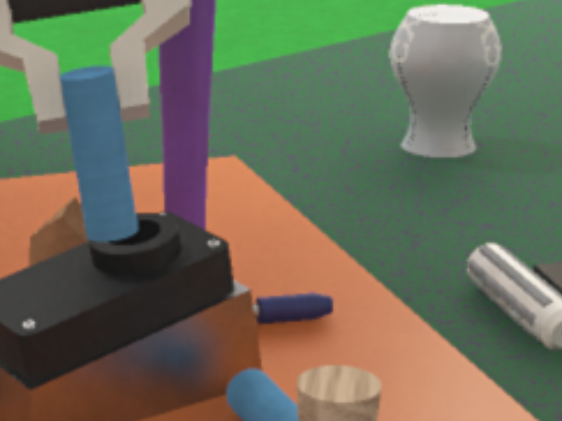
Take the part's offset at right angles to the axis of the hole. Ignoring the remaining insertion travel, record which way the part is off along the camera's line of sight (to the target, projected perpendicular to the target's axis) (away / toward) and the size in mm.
Toward, 35.6 mm

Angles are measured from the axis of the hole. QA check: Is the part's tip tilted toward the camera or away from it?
The tip is tilted 8° toward the camera.

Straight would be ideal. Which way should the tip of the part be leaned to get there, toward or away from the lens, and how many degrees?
Away from the lens, 8°

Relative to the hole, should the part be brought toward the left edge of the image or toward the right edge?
It should be brought toward the right edge.

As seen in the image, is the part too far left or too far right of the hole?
Too far left
